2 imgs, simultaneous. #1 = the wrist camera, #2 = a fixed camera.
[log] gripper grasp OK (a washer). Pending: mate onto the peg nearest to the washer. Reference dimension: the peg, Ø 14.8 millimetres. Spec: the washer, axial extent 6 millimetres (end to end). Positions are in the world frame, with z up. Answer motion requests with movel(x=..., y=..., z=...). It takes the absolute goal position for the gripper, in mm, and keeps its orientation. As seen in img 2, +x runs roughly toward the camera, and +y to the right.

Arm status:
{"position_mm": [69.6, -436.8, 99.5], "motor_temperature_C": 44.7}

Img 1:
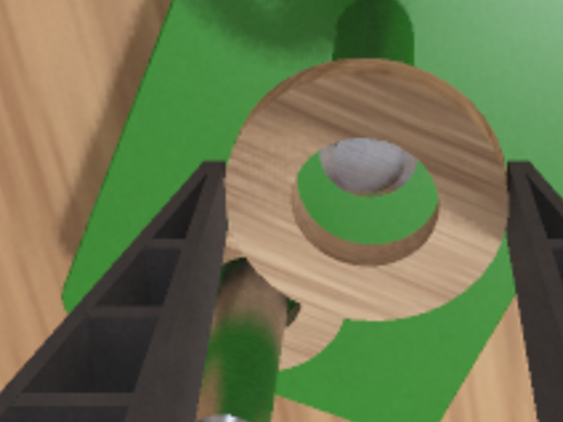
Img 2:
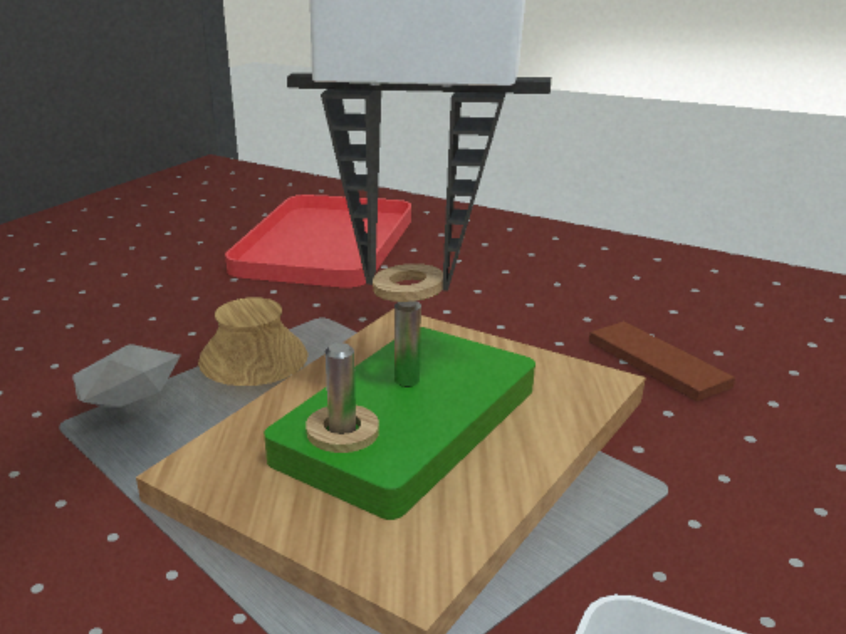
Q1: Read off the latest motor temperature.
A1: 44.7 C
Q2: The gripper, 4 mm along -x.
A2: movel(x=65.6, y=-436.8, z=99.5)
